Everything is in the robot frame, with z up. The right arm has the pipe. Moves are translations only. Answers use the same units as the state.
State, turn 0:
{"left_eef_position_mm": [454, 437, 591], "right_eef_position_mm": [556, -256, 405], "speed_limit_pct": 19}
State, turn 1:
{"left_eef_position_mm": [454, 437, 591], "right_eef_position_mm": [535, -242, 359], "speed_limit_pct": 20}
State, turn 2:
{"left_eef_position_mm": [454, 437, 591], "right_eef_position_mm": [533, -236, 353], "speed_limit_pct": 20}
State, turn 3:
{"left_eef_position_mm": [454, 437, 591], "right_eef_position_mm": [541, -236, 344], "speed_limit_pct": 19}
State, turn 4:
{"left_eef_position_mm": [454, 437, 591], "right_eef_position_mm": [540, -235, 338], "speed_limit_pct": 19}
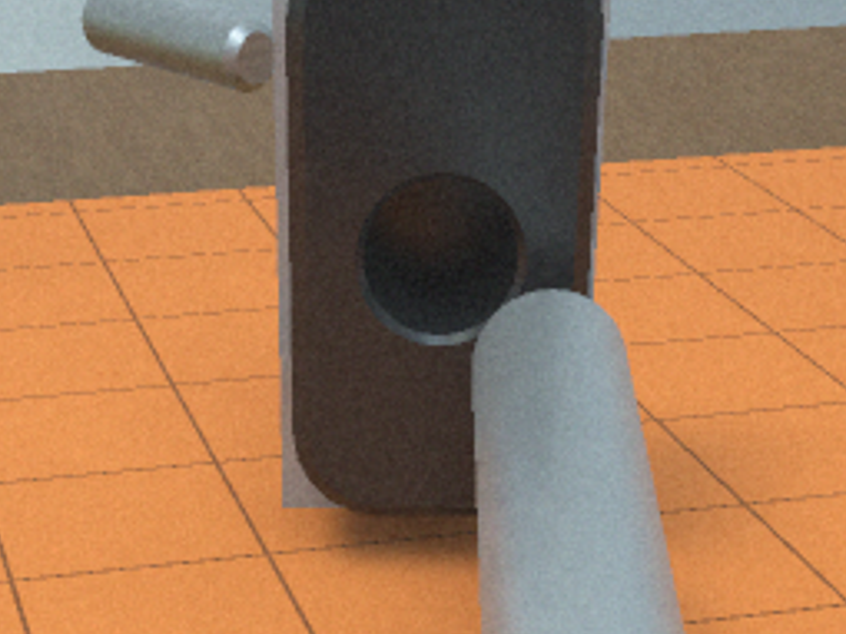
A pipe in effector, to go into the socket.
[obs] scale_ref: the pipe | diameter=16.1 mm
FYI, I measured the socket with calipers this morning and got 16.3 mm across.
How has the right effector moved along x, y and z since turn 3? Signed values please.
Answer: [-1, 1, -6]
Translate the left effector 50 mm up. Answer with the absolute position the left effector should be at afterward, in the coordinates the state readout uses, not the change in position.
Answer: [454, 437, 641]
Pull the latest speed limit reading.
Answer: 19%
